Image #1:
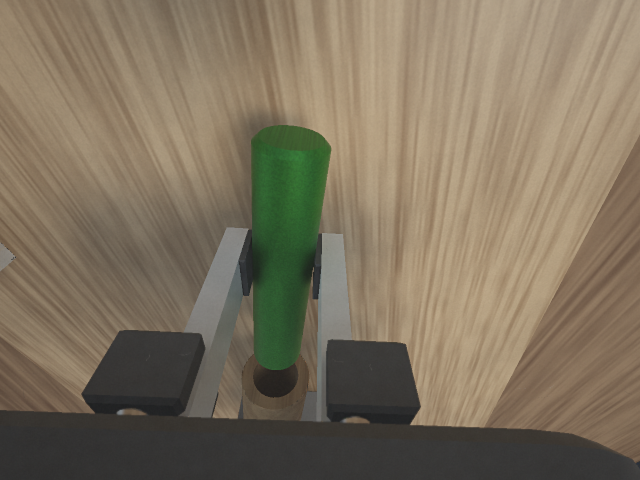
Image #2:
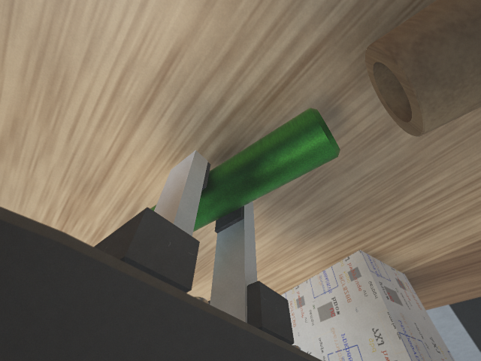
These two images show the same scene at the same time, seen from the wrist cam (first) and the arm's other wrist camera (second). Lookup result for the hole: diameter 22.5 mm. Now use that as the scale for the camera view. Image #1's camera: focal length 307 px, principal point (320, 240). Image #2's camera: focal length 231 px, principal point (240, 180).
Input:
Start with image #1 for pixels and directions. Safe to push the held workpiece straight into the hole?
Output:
Yes. It's lined up and straight, so slide it straight in.
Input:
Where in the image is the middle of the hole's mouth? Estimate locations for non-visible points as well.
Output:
(275, 374)
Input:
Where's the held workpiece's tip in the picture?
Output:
(277, 350)
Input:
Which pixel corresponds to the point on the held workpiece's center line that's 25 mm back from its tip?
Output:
(279, 316)
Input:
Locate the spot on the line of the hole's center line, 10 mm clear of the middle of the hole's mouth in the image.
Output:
(276, 364)
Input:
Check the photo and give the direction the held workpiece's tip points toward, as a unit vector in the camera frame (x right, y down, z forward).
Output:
[-0.13, 0.78, 0.62]
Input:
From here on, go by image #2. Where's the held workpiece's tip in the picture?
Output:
(328, 129)
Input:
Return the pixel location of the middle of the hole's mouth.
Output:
(391, 92)
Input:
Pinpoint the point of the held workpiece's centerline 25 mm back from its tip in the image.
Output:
(270, 162)
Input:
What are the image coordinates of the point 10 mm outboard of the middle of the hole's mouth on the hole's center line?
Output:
(361, 110)
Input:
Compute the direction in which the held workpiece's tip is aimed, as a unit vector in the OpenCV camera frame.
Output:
[0.80, -0.46, -0.38]
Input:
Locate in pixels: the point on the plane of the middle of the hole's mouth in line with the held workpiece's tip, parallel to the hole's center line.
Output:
(391, 93)
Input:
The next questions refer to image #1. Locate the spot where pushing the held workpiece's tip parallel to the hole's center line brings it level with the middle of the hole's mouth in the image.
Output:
(275, 374)
